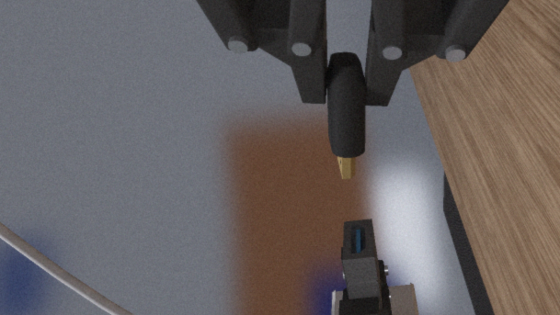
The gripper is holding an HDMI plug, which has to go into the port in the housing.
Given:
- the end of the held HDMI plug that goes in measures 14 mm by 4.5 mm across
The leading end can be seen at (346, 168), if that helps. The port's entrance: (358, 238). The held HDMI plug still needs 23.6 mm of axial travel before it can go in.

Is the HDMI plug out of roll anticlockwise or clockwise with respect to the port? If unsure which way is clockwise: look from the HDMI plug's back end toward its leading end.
Anticlockwise
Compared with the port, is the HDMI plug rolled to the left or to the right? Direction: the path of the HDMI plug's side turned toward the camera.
Right
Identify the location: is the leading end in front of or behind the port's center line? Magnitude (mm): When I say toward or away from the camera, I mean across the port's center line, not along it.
7.4 mm behind
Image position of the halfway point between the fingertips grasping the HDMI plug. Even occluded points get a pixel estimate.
(345, 86)
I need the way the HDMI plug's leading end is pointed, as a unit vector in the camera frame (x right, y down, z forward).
[0.01, 0.88, 0.47]
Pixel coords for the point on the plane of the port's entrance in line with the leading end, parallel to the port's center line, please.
(356, 224)
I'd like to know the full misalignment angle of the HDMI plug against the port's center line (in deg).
7.7
